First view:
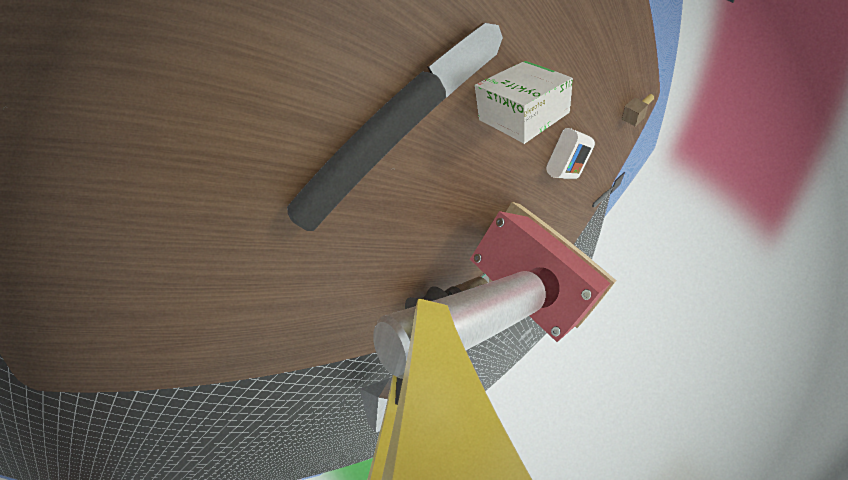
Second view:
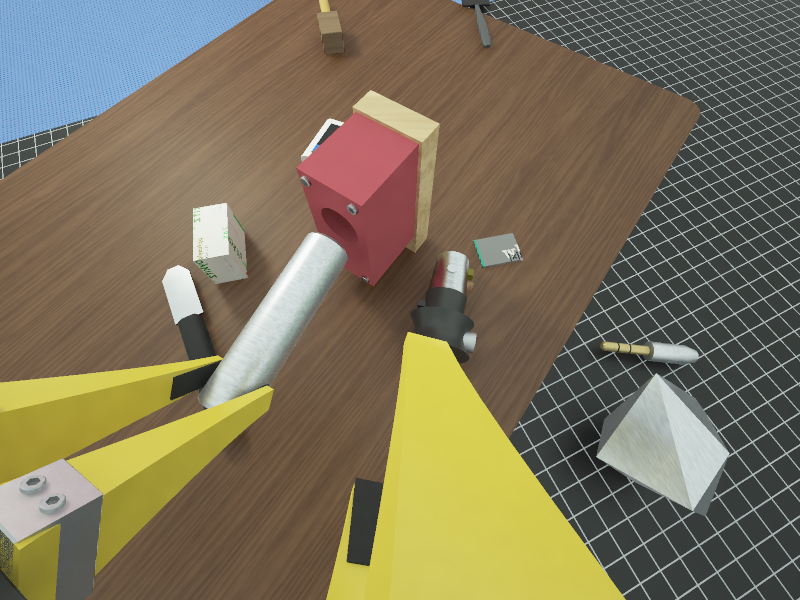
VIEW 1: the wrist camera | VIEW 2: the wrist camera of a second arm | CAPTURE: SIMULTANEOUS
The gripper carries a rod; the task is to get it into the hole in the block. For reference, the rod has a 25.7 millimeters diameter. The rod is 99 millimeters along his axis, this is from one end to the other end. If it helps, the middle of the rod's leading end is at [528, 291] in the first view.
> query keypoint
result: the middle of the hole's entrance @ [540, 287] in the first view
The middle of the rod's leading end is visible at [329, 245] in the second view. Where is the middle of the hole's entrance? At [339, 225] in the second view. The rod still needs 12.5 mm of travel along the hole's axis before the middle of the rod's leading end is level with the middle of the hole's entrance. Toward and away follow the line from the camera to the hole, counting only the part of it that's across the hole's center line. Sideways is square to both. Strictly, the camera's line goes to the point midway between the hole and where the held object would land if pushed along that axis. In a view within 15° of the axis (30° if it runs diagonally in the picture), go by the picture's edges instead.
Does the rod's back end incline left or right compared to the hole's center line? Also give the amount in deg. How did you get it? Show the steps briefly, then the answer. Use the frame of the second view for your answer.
Tip at [329, 245]
50 mm back along its center line: [279, 322]
If it were straight, that would be at [266, 313]
The difference has a component of 15.2 px right
At about 2.02 px/mm, that's 15.2 / 2.02 = 7.5 mm
Its back end leans asin(7.5 / 50) = 9° that way, so its tip points left
=> 9° right
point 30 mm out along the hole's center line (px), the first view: [520, 294]
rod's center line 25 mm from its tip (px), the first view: [504, 302]
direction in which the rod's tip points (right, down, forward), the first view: [0.76, -0.10, 0.64]
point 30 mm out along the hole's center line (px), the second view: [304, 263]
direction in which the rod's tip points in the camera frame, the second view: [0.44, -0.83, 0.35]
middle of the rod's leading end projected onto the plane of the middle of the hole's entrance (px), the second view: [343, 229]
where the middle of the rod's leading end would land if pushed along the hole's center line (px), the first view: [536, 288]
